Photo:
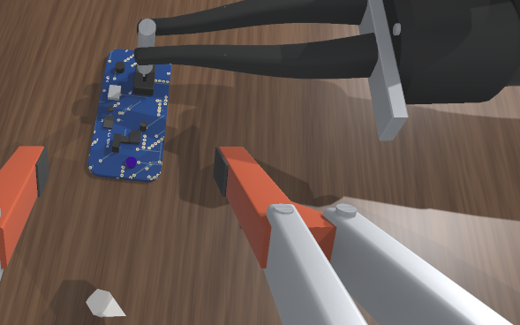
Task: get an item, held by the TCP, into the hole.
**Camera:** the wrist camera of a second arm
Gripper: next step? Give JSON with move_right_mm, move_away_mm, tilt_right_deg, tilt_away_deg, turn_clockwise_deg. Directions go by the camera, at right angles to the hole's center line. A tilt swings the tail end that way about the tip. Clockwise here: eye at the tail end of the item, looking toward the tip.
{"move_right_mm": 0.2, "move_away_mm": 0.4, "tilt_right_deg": 0, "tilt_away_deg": 0, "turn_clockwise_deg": 0}
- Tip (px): (144, 72)
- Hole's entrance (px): (144, 76)
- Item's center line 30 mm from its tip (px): (146, 35)

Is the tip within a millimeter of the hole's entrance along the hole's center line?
No
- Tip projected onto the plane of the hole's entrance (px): (144, 76)
